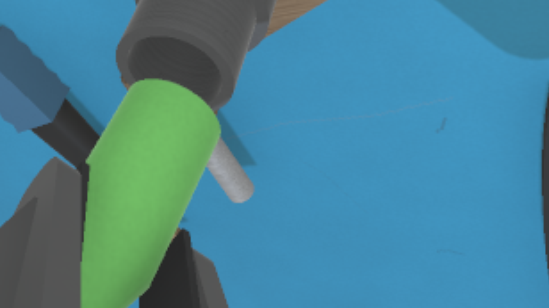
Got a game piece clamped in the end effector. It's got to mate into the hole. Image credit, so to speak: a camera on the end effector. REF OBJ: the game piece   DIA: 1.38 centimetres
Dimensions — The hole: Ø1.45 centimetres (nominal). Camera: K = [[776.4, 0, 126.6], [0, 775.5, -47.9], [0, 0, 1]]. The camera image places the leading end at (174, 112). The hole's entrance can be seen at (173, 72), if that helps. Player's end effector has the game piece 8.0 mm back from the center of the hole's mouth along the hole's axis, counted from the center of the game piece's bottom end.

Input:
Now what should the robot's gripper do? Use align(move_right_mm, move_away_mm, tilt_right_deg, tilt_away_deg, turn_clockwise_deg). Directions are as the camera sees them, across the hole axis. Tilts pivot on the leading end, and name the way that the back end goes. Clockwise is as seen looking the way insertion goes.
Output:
align(-2.2, 2.0, 6, -4, 0)
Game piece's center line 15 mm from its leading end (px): (125, 203)
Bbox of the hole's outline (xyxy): [127, 36, 221, 105]
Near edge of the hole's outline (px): (185, 41)
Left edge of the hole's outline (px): (128, 53)
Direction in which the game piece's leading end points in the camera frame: [0.44, -0.62, 0.65]
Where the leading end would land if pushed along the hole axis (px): (190, 69)
